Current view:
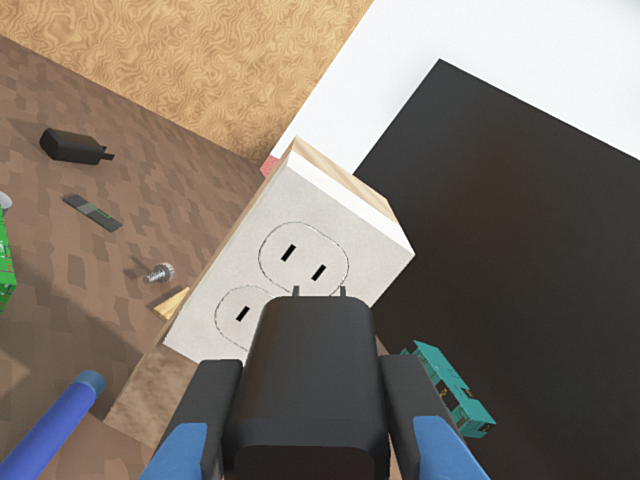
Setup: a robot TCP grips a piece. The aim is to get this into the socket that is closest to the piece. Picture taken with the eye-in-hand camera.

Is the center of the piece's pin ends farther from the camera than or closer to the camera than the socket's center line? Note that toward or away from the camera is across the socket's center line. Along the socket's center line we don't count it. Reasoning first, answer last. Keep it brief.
Tip at [319, 295], socket at [303, 263]
Gap along the axis ≈ 31.6 mm
Pushed straight in, it lands at [319, 252]
Its miss has a component of 10.6 px closer to the camera
Scale that way ≈ 2.71 px/mm
Offset = 10.6 / 2.71 = 3.9 mm
Answer: Closer
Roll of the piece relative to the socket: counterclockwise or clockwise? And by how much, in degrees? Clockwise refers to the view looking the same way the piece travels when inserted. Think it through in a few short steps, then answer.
Across its tip, its midline runs from [294, 295] to [345, 295]
Matched to the socket, that would run from [298, 281] to [340, 309]
So it's rolled about 36° counterclockwise
Answer: 36° counterclockwise
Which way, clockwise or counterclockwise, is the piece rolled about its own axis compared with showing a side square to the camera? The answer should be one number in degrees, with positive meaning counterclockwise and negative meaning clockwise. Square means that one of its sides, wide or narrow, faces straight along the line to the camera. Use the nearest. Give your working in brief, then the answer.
Across its tip, its midline runs from [294, 295] to [345, 295]
Square to the camera, that would run from [294, 293] to [345, 297]
So it's rolled about 5° counterclockwise
Answer: 5
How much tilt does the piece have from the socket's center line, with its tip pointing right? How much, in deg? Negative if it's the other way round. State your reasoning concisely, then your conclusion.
Tip at [319, 295]
50 mm back along its center line: [309, 425]
If it were straight, that would be at [321, 424]
The difference has a component of 12.6 px left
At about 5.65 px/mm, that's 12.6 / 5.65 = 2.2 mm
Its back end leans asin(2.2 / 50) = 3° that way, so its tip points right
Answer: 3
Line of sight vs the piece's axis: 27°
